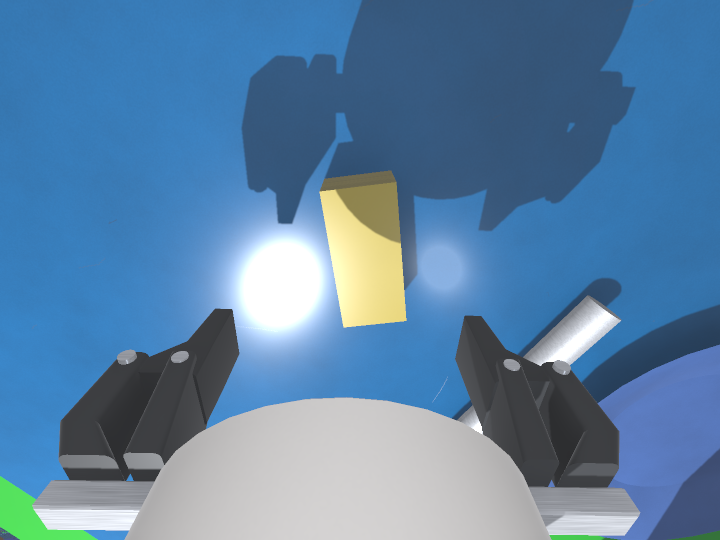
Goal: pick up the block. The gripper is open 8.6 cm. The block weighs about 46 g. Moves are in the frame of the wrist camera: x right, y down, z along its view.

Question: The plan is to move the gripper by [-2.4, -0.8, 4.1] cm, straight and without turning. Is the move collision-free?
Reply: No

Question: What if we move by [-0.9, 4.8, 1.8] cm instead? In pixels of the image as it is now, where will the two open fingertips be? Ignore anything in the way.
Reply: [230, 434] and [426, 437]

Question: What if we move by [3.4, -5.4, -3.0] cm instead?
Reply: [314, 166] and [601, 177]
